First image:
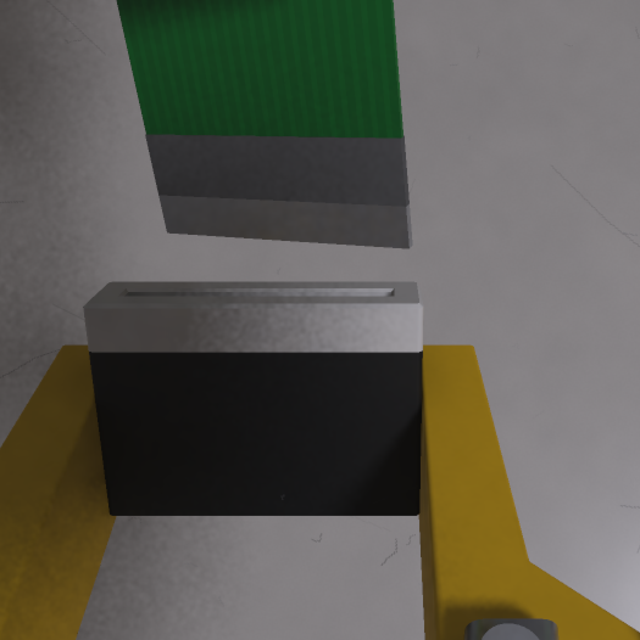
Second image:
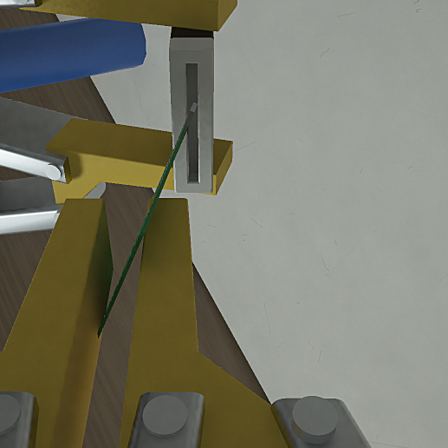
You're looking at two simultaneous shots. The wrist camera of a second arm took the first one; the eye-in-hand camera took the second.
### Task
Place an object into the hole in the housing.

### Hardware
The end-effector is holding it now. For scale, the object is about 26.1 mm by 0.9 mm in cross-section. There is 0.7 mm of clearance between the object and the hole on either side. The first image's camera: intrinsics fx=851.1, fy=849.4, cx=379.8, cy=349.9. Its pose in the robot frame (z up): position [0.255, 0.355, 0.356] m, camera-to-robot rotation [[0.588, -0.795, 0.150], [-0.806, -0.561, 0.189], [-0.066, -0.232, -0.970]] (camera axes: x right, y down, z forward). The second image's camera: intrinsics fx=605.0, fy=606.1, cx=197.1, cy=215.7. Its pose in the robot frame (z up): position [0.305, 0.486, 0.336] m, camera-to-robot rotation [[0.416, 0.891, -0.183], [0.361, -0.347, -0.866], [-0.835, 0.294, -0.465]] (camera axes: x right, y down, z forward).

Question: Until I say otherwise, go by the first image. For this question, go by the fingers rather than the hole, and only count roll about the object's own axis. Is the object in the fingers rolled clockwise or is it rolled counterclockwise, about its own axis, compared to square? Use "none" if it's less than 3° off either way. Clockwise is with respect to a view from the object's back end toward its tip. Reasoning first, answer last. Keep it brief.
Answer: Across its tip, its midline runs from [171, 231] to [408, 247]
Square in the fingers, that would run from [151, 250] to [416, 227]
So it's rolled about 22° clockwise
Answer: clockwise
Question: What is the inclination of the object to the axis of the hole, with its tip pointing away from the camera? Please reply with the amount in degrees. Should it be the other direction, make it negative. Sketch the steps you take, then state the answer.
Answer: Tip at [283, 238]
10 mm back along its center line: [267, 135]
If it were straight, that would be at [278, 131]
The difference has a component of 1.6 px toward the camera
At about 1.21 px/mm, that's 1.6 / 1.21 = 1.3 mm
Its back end leans asin(1.3 / 10) = 7° that way, so its tip points away from the camera
Answer: 7
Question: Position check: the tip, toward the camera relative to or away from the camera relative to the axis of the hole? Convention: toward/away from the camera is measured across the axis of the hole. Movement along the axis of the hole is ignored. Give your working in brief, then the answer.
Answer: The first image: tip at [283, 238], hole at [258, 292]
The second image: tip at [171, 158], hole at [192, 127]
Let g be the gap along the axis, d the offset away from the first image's camera, and s the offset to the right in the first image
s ≈ 2.7 mm
In the first image it looks 5.0 mm out along the axis: 0.96 g + 0.28 d = 5.0
In the second image it looks -3.9 mm across the axis (right is positive): 0.98 d + 0.18 s = -3.9
Solving: g = 6.5 mm, d = -4.5 mm
Answer: toward
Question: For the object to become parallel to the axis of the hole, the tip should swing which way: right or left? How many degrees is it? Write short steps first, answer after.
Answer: Tip at [283, 238]
10 mm back along its center line: [267, 135]
If it were straight, that would be at [278, 131]
The difference has a component of 11.9 px left
At about 11.07 px/mm, that's 11.9 / 11.07 = 1.1 mm
Its back end leans asin(1.1 / 10) = 6° that way, so its tip points right
Answer: left, 6°
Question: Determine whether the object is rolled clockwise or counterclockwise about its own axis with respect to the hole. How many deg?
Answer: clockwise, 22°
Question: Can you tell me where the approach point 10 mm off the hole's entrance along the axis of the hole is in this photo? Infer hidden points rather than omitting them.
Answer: [253, 195]
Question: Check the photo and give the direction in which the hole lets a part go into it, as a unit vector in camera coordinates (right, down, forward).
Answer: [0.00, 0.94, 0.35]
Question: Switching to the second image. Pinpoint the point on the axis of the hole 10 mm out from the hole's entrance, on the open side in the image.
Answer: [191, 153]
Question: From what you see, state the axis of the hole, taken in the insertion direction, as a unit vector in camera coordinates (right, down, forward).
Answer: [0.01, -0.62, 0.78]
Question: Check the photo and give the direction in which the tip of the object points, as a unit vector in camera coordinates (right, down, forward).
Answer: [0.16, -0.54, 0.83]
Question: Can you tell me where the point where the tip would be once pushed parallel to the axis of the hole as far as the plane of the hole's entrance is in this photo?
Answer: [173, 141]
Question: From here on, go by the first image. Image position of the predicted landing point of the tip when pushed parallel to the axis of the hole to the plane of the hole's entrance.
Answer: [285, 304]
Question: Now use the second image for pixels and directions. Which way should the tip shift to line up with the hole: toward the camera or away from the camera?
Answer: toward
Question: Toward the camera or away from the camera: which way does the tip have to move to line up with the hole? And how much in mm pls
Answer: toward, 3.6 mm
